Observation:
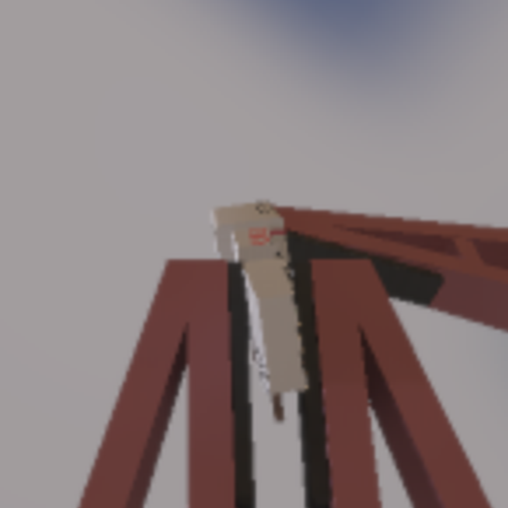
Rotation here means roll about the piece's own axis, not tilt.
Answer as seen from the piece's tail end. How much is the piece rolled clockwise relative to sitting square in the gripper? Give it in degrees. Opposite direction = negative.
-8
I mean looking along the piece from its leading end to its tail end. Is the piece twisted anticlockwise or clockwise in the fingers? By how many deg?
Clockwise, 8°
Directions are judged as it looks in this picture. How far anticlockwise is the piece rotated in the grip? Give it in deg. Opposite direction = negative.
+8
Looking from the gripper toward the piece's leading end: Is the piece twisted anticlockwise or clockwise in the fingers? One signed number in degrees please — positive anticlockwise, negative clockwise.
+8
